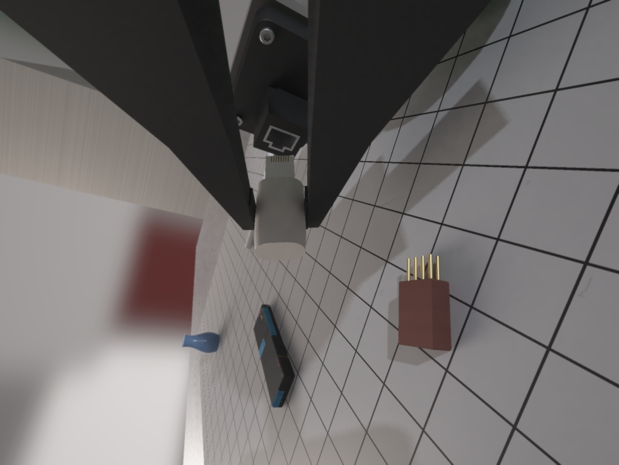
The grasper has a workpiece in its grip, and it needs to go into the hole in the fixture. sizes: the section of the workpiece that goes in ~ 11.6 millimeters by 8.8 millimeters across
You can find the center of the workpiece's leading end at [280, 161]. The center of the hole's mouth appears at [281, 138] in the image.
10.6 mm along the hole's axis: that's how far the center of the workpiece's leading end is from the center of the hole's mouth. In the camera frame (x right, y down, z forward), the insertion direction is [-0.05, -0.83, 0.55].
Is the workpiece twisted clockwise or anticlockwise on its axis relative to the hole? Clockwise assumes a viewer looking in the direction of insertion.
Anticlockwise

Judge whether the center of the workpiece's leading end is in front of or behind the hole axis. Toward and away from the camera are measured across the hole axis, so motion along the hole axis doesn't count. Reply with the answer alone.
Behind

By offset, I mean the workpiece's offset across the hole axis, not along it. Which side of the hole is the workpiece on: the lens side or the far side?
the far side

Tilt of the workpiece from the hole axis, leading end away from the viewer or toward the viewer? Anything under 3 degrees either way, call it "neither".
neither

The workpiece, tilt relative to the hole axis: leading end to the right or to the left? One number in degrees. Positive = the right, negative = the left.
0
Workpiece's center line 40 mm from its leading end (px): [280, 240]
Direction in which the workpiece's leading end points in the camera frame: [-0.05, -0.83, 0.56]
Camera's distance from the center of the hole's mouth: 13.8 cm
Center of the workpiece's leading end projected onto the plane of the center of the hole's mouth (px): [280, 144]
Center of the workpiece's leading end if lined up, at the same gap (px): [281, 155]
